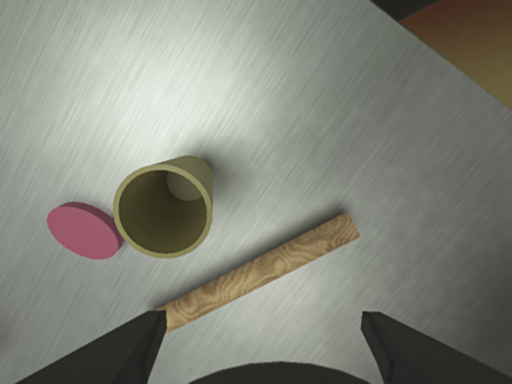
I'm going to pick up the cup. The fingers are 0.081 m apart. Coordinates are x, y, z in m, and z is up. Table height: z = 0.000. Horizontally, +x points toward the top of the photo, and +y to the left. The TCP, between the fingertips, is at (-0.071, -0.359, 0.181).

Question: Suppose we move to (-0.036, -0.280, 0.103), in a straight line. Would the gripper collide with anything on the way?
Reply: No.
